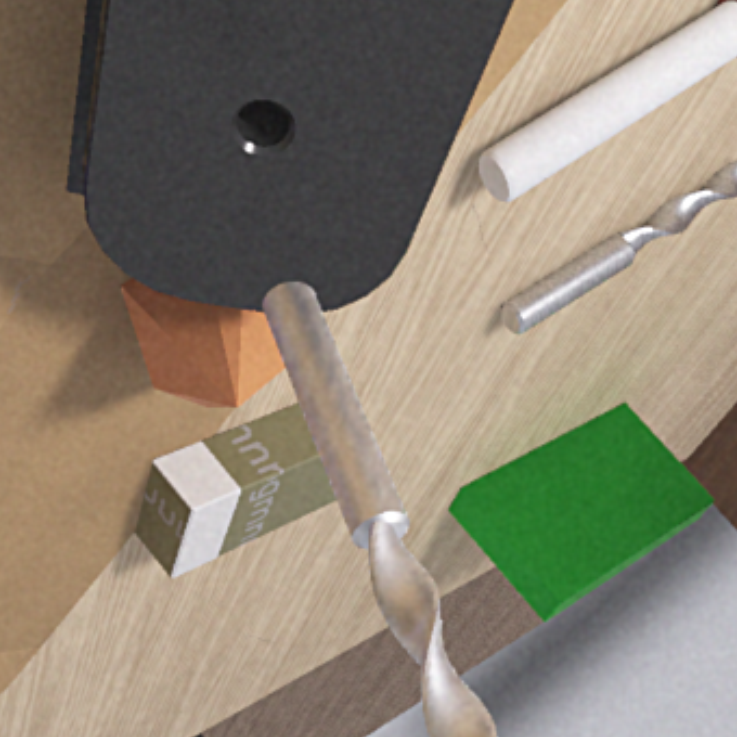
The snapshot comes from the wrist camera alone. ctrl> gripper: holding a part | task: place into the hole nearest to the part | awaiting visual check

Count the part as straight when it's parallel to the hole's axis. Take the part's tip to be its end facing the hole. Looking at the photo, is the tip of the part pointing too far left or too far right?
It's pointing too far left.
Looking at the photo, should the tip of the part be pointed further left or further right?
It should be pointed further right.
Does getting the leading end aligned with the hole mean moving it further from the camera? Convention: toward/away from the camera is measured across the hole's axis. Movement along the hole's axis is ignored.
No
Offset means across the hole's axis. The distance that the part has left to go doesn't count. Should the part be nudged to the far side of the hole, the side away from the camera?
No
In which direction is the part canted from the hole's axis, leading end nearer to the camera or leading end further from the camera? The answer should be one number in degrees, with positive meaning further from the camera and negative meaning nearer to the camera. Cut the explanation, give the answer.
-1.2
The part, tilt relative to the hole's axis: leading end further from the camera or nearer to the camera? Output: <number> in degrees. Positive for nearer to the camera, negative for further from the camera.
1.2
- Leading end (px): (287,298)
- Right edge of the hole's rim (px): (290,126)
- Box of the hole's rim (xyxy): [236, 104, 290, 150]
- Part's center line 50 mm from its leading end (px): (422,633)
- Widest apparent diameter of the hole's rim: 53 px
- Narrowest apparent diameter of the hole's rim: 46 px
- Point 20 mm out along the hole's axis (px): (277,232)
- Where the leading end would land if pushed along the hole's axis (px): (266,147)
